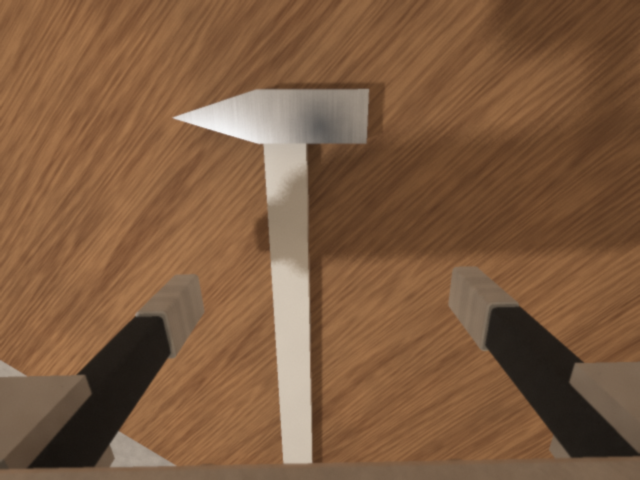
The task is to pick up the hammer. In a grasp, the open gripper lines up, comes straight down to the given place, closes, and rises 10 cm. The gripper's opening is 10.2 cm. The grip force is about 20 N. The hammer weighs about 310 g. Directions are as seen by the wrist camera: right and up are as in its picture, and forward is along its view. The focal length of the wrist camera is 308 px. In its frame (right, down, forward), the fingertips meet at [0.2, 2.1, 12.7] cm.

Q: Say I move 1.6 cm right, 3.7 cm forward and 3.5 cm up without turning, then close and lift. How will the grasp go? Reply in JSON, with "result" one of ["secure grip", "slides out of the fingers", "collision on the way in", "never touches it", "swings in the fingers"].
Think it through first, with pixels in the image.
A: Open fingertips: [258, 216] and [449, 210]
Their height above the table: 0.9 cm
Way in: clear.
The fingers overlap it by 0.8 cm from their tips.
Width at the pads: 2.8 cm
Once gripped, the pads press on it head-on.
Weight: about 310 g
Center of mass: [291, 163], 2.7 cm horizontally from the middle of where it's gripped
The pads can hold that.
Answer: {"result": "secure grip"}
